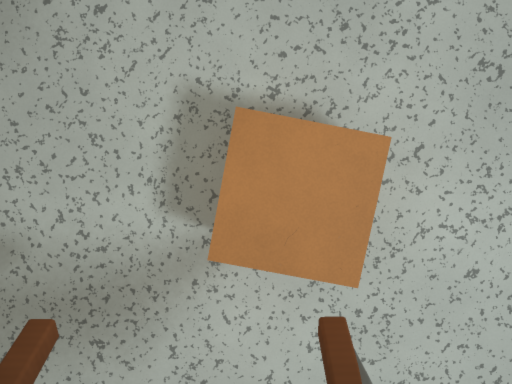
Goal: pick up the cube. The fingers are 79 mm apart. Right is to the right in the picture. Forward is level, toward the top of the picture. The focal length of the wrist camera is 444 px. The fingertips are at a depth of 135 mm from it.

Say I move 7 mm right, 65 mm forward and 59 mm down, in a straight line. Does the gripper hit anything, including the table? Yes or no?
Yes

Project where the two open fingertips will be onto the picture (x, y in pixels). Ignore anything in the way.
(129, 121) and (317, 120)

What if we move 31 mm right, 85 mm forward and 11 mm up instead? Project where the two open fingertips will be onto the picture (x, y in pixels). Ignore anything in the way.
(145, 28) and (449, 26)

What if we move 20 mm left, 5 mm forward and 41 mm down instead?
(52, 273) and (252, 272)

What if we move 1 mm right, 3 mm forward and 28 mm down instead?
(93, 289) and (309, 287)
